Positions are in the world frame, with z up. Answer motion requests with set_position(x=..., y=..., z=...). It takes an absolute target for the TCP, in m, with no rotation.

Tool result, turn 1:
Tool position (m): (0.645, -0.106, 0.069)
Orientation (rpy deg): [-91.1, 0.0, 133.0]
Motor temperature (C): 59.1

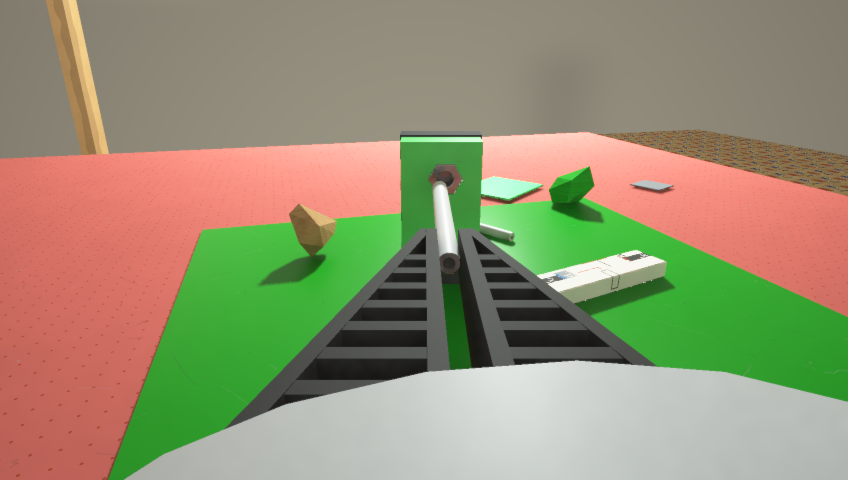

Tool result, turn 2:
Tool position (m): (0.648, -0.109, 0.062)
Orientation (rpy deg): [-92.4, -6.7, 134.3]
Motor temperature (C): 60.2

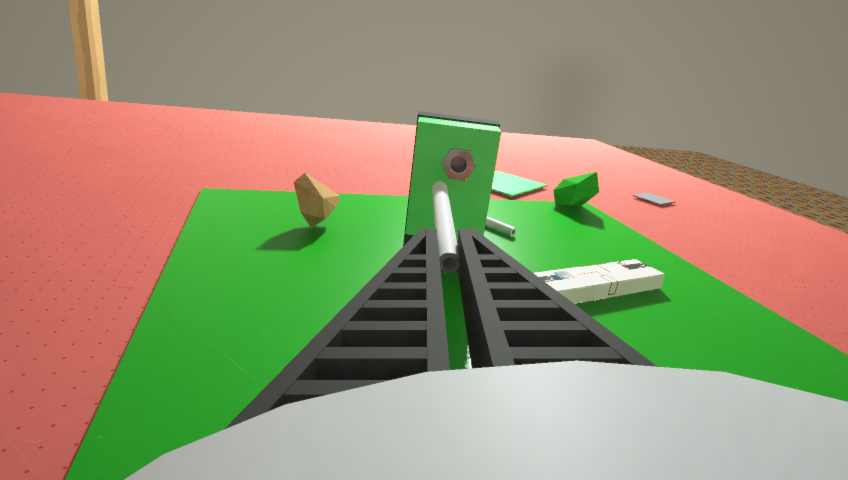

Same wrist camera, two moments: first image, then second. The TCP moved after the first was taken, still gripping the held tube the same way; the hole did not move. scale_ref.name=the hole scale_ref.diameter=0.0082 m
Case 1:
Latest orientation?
[-92.4, -6.7, 134.3]
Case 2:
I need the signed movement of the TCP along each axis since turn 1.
(0.003, -0.003, -0.007)
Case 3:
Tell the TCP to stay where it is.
set_position(x=0.648, y=-0.109, z=0.062)
